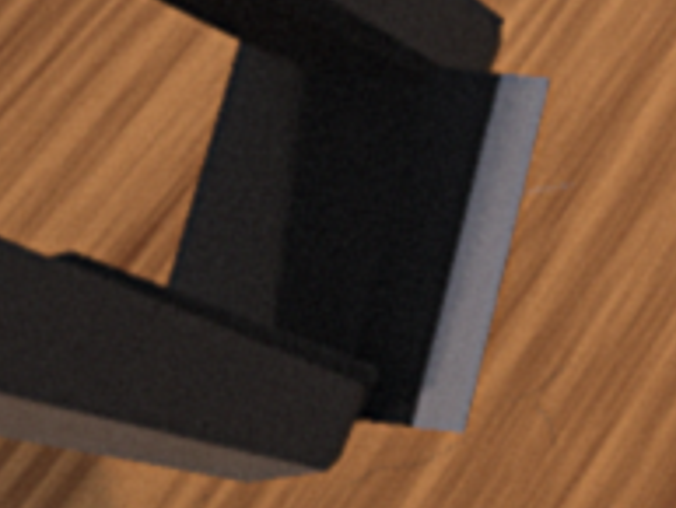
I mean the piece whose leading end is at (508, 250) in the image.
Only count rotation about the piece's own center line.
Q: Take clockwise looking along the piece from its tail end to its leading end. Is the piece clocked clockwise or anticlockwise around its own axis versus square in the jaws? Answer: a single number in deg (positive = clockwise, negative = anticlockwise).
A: 17
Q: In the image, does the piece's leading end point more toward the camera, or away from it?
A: toward
